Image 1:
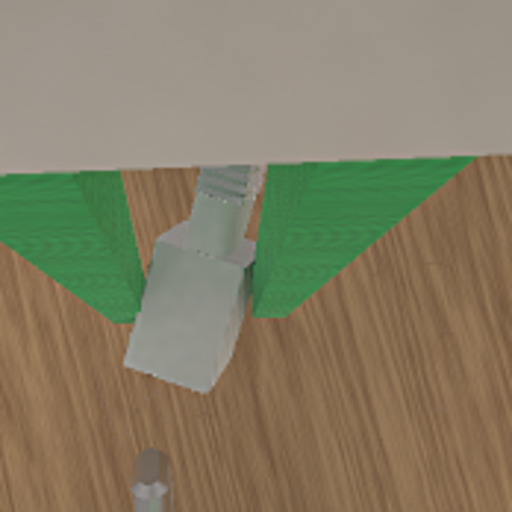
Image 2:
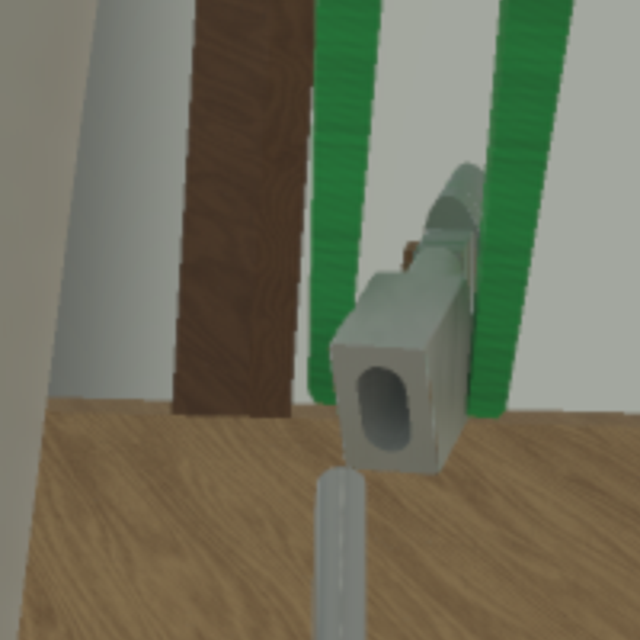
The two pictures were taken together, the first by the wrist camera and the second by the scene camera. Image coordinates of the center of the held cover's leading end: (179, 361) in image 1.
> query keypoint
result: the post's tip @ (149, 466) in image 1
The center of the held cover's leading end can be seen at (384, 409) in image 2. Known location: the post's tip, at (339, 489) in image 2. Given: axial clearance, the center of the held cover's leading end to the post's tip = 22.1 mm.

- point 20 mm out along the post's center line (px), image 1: (139, 388)
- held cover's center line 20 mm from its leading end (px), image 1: (206, 266)
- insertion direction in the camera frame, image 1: [0.07, 0.82, 0.57]
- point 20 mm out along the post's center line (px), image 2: (340, 396)
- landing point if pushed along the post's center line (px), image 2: (385, 512)
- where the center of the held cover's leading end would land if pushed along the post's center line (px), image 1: (187, 447)
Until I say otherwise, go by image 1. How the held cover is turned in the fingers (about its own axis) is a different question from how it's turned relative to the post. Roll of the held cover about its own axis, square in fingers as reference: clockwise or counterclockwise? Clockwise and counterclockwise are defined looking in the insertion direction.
clockwise
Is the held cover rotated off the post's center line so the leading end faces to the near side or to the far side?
near side
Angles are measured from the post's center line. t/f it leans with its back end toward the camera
false
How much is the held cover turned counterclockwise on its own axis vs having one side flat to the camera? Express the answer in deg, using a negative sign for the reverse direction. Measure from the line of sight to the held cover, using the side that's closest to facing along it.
-8
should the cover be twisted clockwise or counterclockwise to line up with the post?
counterclockwise
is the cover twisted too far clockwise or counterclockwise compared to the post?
clockwise
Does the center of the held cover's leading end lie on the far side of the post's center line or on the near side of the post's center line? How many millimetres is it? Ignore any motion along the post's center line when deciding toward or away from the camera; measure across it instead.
far side, 4.6 mm
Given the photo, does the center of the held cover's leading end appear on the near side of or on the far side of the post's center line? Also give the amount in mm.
far side, 4.6 mm
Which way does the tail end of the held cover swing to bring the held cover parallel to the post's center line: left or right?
left
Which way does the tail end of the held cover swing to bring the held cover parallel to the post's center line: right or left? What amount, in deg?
left, 20°
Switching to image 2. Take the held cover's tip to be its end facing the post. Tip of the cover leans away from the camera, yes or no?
No
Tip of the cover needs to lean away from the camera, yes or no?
Yes
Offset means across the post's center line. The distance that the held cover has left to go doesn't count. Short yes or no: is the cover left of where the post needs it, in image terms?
No
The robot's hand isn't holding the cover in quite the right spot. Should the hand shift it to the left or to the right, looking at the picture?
It should shift it to the left.
